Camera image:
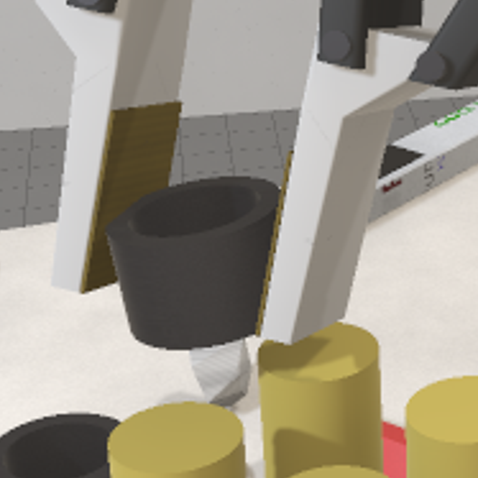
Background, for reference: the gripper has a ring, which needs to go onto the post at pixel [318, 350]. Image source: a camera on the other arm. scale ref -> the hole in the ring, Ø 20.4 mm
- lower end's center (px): (217, 310)
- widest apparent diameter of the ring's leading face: 176 px
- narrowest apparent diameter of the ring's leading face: 68 px
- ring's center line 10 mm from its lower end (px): (204, 255)
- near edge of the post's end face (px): (321, 381)
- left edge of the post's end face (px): (256, 356)
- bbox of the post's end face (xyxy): [257, 321, 379, 382]
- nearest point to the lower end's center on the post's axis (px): (316, 313)
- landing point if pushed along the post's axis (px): (220, 348)
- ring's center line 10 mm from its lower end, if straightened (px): (213, 255)
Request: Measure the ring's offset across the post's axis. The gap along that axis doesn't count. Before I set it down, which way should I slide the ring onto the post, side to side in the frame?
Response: Right
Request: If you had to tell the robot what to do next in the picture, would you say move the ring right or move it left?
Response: I'd say move it right.
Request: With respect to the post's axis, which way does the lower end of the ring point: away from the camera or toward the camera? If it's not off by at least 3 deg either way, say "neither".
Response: toward
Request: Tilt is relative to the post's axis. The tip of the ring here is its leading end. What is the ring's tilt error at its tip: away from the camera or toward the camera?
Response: The tip is off by 4.2° toward the camera.
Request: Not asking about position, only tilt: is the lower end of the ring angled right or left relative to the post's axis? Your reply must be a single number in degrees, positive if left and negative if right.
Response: -7.6
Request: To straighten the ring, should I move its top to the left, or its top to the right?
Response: Top to the right
